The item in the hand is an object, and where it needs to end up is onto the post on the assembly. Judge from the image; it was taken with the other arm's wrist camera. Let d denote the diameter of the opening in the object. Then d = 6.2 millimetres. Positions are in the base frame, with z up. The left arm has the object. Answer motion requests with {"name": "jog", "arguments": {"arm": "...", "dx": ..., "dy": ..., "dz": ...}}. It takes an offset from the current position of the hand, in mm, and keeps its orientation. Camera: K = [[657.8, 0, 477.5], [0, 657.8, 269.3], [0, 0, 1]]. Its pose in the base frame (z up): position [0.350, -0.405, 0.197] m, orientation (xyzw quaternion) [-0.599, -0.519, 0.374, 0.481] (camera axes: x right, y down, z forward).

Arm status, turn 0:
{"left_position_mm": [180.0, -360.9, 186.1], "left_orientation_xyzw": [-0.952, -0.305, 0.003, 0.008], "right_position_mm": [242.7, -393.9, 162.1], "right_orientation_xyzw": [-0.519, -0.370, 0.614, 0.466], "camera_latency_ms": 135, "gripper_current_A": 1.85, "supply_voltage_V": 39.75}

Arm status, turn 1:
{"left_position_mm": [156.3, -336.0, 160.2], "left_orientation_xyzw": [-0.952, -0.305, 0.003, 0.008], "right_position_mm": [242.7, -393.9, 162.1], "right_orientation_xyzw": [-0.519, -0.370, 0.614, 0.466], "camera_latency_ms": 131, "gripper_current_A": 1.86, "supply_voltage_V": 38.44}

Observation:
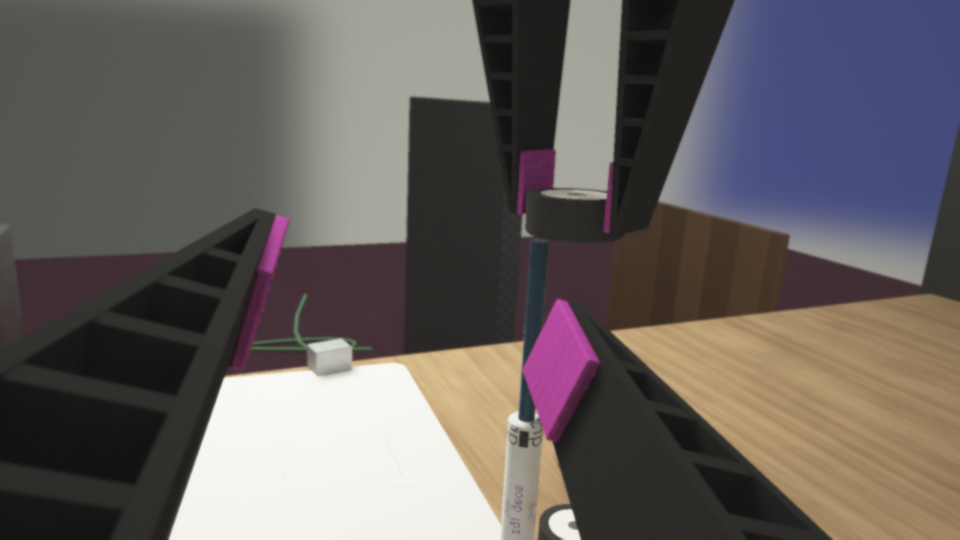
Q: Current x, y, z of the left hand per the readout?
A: [156.3, -336.0, 160.2]

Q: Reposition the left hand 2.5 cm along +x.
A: {"name": "jog", "arguments": {"arm": "left", "dx": 25.0, "dy": 0.0, "dz": 0.0}}
